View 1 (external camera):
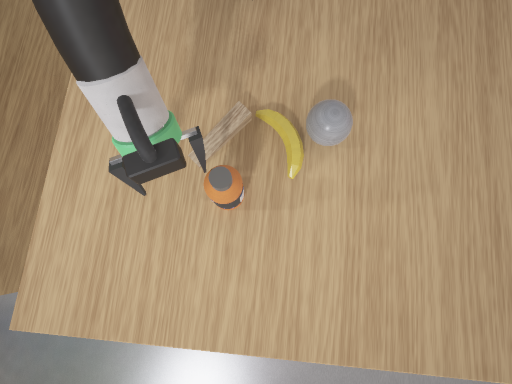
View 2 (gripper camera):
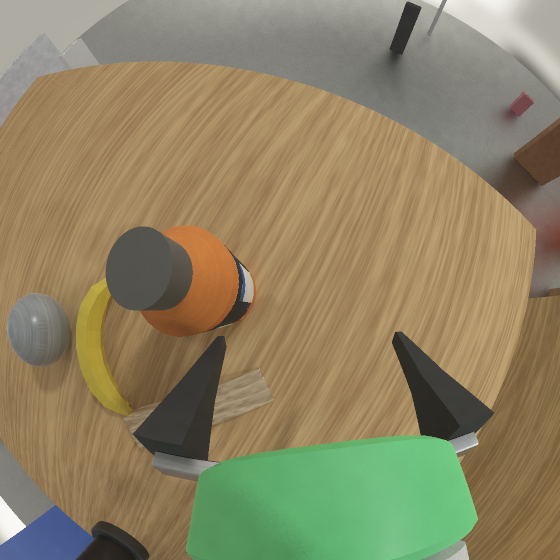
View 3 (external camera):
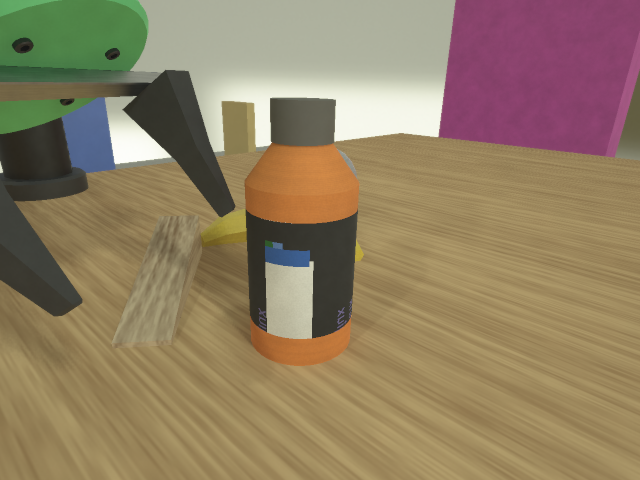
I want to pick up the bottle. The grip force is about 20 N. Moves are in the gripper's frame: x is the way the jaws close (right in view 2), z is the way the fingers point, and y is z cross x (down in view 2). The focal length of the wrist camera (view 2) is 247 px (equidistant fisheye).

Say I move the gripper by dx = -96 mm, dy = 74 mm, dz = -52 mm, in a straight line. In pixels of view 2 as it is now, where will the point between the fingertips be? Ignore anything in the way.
(152, 471)

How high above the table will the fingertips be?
69 mm

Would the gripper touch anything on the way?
No.
